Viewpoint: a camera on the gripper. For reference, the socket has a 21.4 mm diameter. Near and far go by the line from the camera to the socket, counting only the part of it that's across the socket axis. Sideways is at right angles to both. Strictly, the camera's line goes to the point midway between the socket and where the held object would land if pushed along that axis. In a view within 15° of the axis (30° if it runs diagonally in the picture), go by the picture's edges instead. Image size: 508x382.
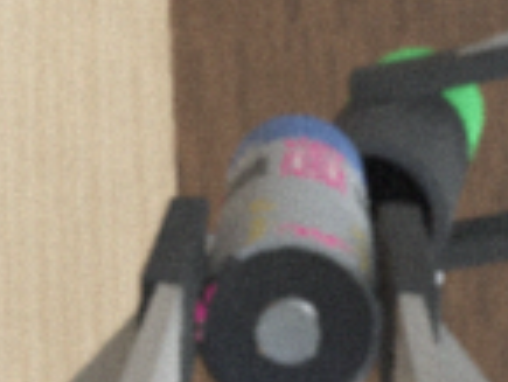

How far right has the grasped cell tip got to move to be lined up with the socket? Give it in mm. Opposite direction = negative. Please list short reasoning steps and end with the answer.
Tip at x=295, y=179, socket at x=365, y=219
Gap along the axis ≈ 4.7 mm
Pushed straight in, it lands at x=300, y=171
Its miss has a component of 79.7 px left
Scale that way ≈ 6.2 px/mm
Offset = 79.7 / 6.2 = 12.9 mm
Answer: 12.9
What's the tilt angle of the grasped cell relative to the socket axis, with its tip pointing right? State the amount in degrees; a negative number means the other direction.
-8
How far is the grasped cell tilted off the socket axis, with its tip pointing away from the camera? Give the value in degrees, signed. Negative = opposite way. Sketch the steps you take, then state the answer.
Tip at x=295, y=179
50 mm back along its center line: x=290, y=274
If it were straight, that would be at x=217, y=287
The difference has a component of 46.8 px toward the camera
At about 7.45 px/mm, that's 46.8 / 7.45 = 6.3 mm
Its tail end leans asin(6.3 / 50) = 7° that way, so its tip points away from the camera
Answer: 7
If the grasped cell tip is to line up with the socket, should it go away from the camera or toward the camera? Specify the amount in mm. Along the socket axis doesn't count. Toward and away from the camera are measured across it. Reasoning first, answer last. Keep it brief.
Tip at x=295, y=179, socket at x=365, y=219
Gap along the axis ≈ 4.7 mm
Pushed straight in, it lands at x=300, y=171
Its miss has a component of 7.3 px toward the camera
Scale that way ≈ 5.87 px/mm
Offset = 7.3 / 5.87 = 1.2 mm
Answer: Away, 1.2 mm
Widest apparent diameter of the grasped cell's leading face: 132 px
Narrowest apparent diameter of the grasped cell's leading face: 128 px
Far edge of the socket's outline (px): x=333, y=272
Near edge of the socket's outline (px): x=398, y=164
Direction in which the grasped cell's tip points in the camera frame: [0.00, -0.14, 0.99]
